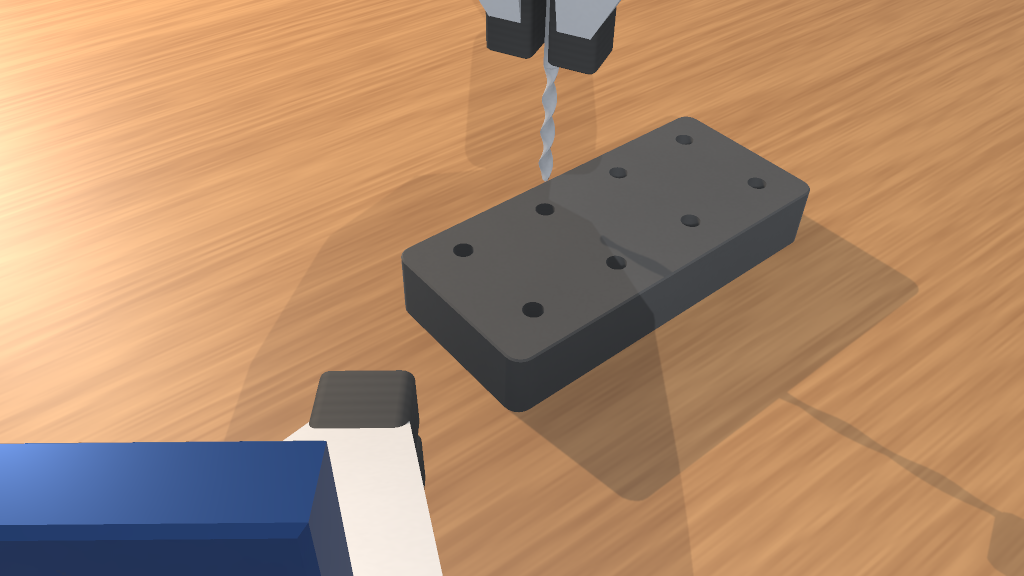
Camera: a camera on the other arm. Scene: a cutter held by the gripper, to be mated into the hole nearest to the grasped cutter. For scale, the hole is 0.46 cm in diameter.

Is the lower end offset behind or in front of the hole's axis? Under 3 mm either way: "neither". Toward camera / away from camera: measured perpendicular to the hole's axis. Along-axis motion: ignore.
neither
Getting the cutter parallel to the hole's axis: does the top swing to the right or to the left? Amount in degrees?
0°
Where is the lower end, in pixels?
(545,177)
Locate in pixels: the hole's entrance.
(545,209)
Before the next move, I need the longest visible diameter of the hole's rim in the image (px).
20 px
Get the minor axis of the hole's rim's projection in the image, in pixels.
12 px
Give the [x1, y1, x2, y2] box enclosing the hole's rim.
[535, 203, 555, 215]
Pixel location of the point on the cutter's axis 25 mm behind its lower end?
(550,79)
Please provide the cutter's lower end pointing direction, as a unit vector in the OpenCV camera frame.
[-0.02, 0.73, 0.68]
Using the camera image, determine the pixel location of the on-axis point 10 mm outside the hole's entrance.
(547,174)
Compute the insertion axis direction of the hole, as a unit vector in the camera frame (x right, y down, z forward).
[-0.02, 0.73, 0.68]
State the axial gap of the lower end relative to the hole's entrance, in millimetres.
9.0 mm
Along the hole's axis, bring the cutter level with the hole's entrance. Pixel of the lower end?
(543,208)
